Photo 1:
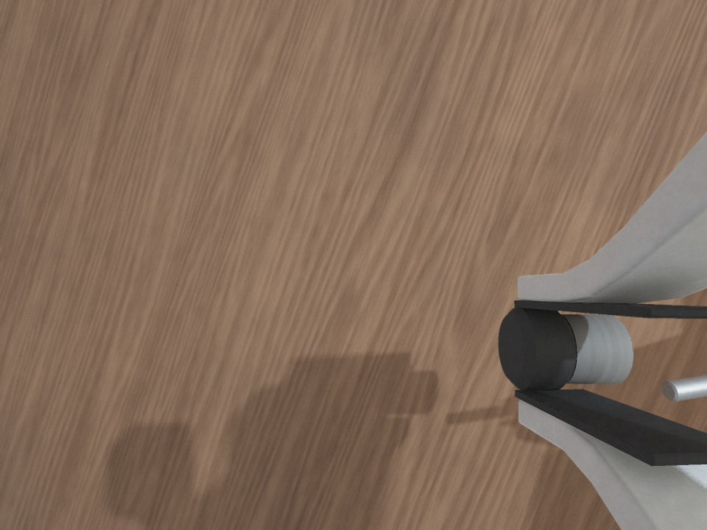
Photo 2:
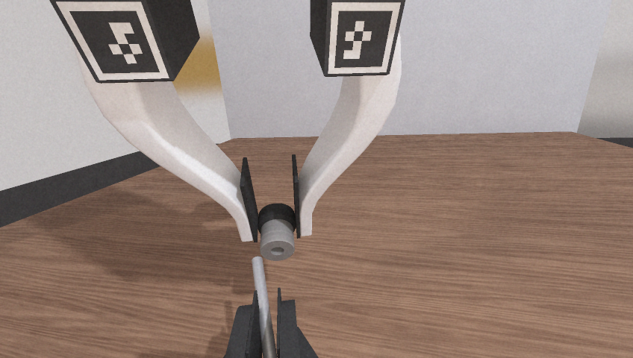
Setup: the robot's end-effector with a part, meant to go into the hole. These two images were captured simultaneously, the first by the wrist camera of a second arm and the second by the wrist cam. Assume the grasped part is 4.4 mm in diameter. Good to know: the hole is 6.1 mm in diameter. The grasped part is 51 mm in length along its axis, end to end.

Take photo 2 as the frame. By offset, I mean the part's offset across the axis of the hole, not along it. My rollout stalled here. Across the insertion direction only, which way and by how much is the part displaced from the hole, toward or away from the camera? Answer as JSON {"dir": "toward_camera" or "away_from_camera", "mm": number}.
{"dir": "toward_camera", "mm": 6}
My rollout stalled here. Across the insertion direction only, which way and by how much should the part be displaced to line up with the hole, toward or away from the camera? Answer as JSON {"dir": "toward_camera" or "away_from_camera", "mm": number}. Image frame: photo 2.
{"dir": "away_from_camera", "mm": 6}
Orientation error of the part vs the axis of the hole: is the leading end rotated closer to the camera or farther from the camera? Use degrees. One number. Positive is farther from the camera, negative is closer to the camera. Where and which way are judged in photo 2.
-2.4
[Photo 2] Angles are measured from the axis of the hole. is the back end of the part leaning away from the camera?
yes
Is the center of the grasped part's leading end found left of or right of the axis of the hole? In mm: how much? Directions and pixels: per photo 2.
Left, 9 mm
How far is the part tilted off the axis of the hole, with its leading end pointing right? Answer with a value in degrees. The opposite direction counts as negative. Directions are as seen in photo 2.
-9.1
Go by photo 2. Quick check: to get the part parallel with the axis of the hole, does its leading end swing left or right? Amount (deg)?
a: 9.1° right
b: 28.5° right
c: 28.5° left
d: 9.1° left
a
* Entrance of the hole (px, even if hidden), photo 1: [611, 349]
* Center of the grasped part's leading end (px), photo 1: [668, 391]
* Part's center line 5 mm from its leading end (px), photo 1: [689, 388]
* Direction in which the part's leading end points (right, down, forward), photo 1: [-0.99, 0.13, -0.09]
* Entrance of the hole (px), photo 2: [277, 251]
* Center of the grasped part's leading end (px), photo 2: [256, 258]
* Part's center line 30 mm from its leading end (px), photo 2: [267, 335]
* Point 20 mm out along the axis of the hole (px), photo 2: [278, 292]
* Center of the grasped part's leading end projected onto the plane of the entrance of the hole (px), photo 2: [257, 243]
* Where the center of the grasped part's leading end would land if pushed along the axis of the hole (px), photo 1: [632, 391]
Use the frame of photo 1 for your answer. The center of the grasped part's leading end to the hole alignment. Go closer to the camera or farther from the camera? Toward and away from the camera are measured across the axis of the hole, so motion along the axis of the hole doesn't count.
Farther
